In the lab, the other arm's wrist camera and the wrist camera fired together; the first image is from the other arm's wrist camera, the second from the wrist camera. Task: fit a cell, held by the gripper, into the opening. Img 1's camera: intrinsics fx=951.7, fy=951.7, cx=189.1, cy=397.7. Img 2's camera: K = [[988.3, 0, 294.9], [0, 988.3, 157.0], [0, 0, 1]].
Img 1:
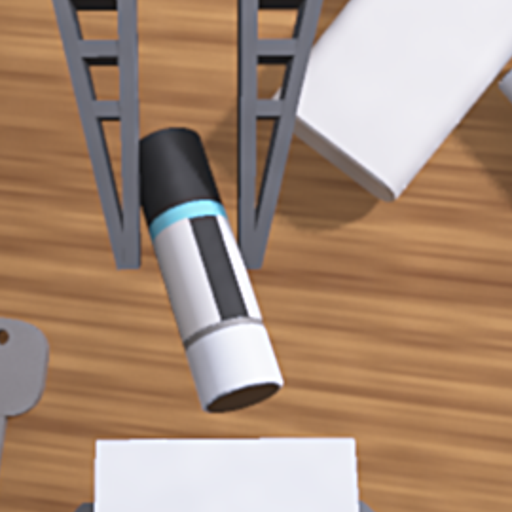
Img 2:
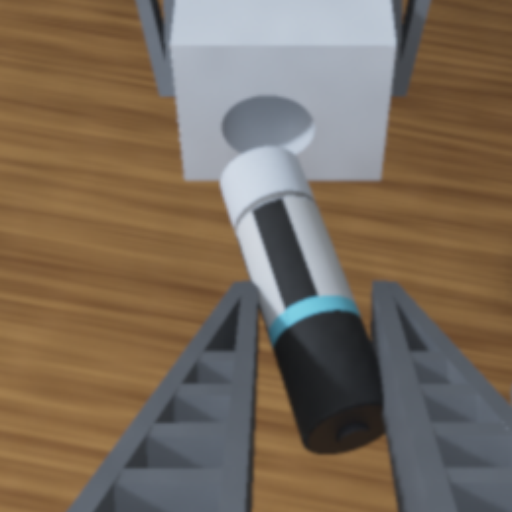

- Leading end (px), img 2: (260, 174)
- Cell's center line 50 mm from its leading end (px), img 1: (163, 148)
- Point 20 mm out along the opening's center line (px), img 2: (267, 214)
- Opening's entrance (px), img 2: (268, 128)
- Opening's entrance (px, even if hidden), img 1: (237, 469)
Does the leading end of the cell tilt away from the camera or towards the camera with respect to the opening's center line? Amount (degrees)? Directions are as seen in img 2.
Away, 0.7 deg
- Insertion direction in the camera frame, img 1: [0.01, 0.96, -0.29]
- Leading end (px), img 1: (243, 398)
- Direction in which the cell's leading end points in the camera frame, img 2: [-0.28, -0.71, 0.65]
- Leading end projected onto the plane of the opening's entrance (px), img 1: (244, 468)
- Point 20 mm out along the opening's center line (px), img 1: (234, 356)
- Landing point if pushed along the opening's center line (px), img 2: (261, 124)
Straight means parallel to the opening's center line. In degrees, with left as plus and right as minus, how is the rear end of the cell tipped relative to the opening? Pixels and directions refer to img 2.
-15.7°
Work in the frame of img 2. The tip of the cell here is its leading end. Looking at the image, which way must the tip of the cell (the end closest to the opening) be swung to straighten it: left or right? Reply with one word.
right
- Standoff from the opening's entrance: 12.0 mm
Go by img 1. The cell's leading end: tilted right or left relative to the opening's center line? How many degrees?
Right, 15.6 deg
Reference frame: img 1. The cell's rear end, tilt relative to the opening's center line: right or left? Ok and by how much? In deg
Left, 15.6 deg
